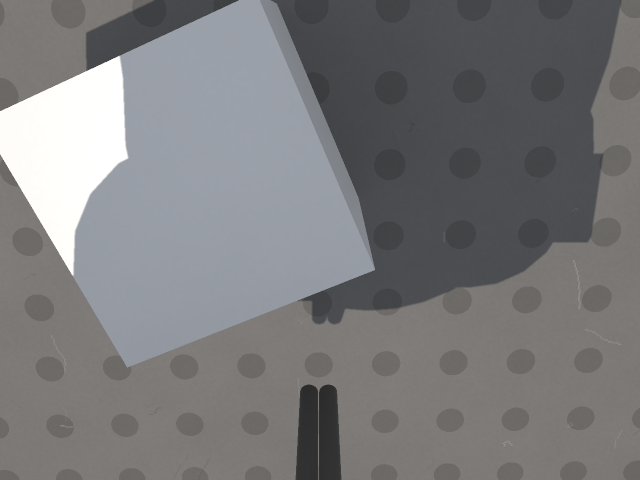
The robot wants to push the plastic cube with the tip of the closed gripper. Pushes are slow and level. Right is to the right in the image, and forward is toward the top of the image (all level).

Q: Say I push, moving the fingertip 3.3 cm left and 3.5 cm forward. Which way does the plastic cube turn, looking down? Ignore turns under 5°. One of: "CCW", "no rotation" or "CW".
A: CW
